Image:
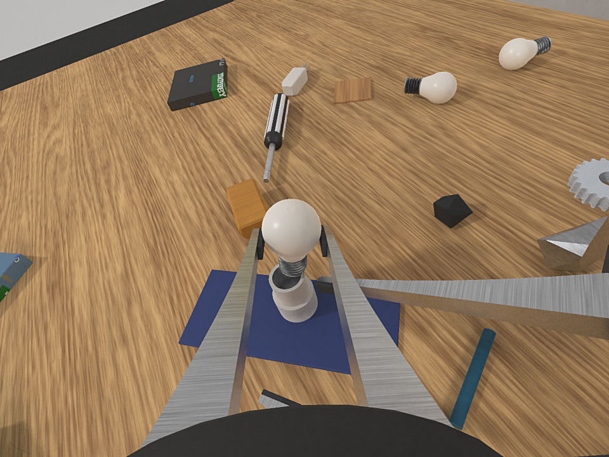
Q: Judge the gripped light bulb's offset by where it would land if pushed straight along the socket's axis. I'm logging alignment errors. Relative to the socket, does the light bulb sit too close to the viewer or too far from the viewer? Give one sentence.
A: It sits too far from the viewer.

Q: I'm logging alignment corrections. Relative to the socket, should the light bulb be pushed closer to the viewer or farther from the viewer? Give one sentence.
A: It should be pushed closer to the viewer.

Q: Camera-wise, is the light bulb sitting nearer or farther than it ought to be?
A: farther

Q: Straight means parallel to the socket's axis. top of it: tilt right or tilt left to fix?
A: left

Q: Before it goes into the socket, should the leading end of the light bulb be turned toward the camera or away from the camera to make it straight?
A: toward

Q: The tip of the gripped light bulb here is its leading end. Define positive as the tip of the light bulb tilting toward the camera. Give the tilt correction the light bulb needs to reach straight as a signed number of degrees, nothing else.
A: 6

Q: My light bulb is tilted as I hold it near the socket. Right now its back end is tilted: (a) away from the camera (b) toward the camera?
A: b

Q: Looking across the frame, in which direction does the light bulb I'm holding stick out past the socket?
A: To the right.

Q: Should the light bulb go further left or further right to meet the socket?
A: left
